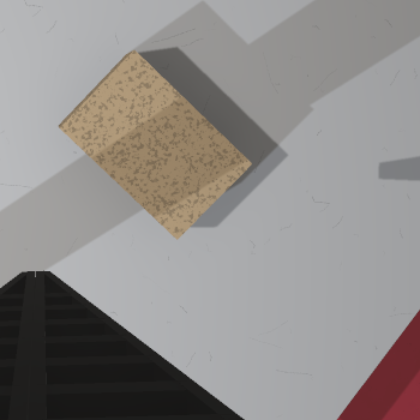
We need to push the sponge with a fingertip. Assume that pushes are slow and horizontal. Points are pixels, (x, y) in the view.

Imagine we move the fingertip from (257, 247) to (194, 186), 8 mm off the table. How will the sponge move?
It slides along with almost no turn.
